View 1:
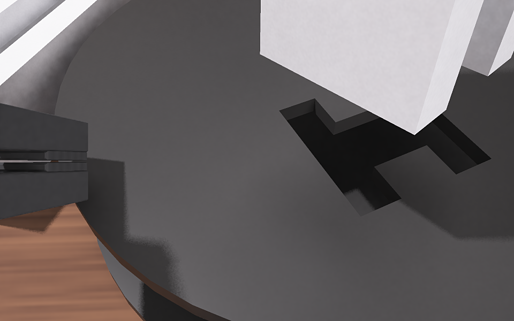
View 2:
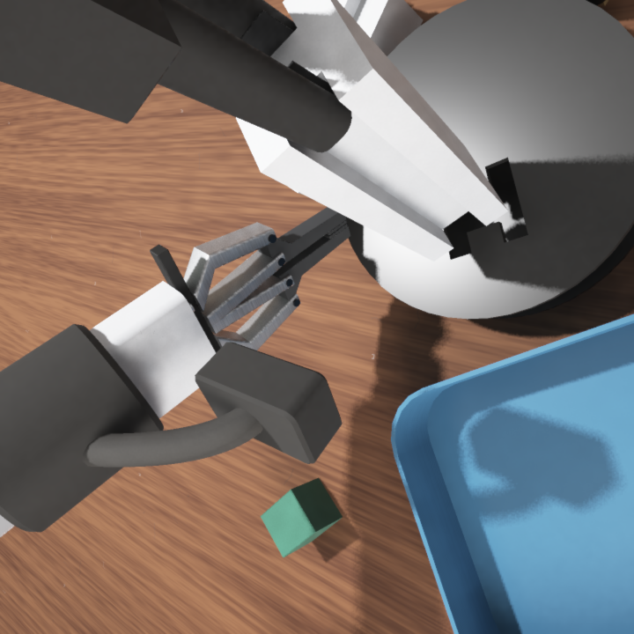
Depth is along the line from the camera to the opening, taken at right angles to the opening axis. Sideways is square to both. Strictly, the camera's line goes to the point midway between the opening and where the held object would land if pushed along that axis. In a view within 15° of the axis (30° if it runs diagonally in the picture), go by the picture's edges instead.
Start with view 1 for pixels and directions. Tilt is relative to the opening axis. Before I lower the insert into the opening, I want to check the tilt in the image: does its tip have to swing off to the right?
No
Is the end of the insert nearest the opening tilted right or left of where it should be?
right
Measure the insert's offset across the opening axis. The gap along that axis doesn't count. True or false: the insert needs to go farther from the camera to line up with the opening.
True
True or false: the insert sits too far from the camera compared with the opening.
False
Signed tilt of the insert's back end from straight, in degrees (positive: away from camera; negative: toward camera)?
+6°
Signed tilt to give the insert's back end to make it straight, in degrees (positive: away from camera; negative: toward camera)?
-6°
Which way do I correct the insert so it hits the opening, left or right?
right
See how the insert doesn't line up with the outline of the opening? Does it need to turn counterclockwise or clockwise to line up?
clockwise
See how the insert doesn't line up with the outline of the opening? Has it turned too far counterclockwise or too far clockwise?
counterclockwise
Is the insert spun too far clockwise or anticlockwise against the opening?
anticlockwise
